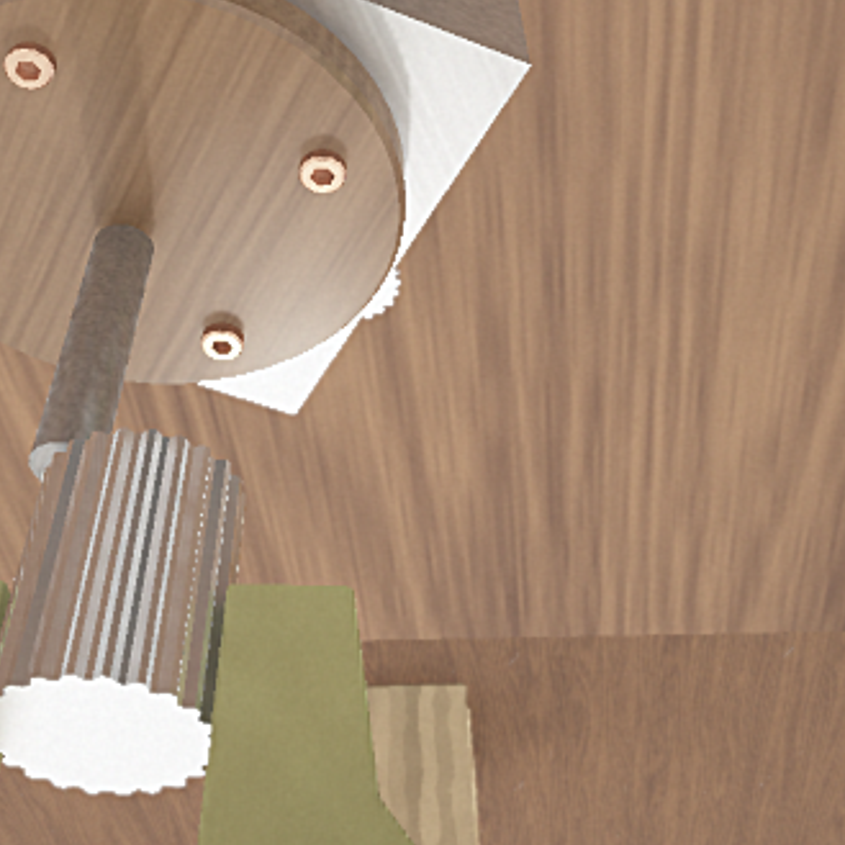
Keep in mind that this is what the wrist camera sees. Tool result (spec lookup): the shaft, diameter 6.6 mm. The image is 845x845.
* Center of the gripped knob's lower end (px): (144, 491)
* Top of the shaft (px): (61, 481)
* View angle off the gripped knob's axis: 58.1°
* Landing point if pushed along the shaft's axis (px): (145, 488)
